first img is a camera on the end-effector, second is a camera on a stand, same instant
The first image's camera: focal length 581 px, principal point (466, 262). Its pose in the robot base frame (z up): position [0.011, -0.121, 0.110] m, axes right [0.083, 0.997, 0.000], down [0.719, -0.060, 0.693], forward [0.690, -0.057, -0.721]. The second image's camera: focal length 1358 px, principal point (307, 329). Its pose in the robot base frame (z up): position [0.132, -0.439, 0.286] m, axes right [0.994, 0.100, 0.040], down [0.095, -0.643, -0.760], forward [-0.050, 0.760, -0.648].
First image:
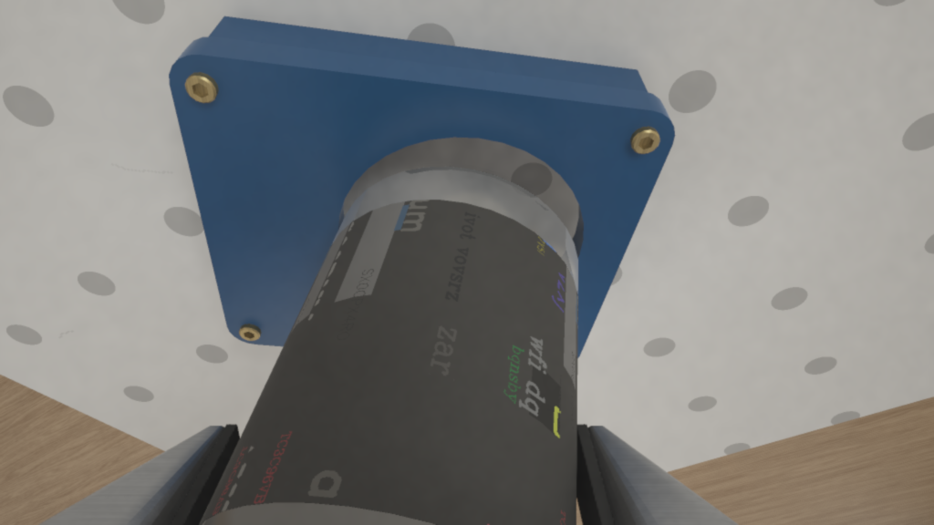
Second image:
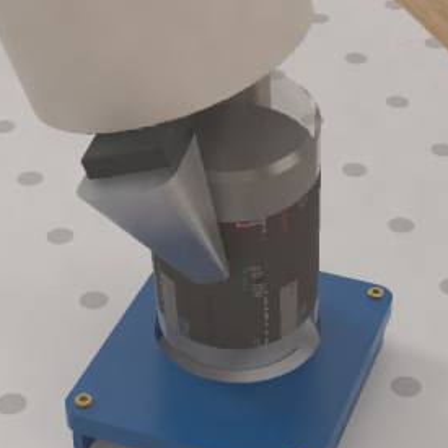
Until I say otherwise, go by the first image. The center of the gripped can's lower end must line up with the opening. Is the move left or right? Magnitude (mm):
0.6 mm right
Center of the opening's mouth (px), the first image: (461, 243)
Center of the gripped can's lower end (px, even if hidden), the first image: (458, 260)
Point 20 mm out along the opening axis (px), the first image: (460, 316)
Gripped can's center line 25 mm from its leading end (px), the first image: (435, 360)
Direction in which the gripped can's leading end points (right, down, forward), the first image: [0.14, -0.68, 0.72]
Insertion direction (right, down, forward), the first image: [0.00, -0.69, 0.72]
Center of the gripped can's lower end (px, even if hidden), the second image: (238, 314)
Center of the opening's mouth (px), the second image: (238, 326)
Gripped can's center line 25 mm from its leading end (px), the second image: (235, 255)
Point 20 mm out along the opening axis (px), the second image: (239, 274)
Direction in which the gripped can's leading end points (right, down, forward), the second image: [-0.01, 0.66, 0.75]
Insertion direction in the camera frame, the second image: [-0.04, 0.76, 0.65]
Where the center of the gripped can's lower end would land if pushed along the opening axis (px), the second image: (238, 327)
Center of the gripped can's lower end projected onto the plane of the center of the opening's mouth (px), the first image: (458, 243)
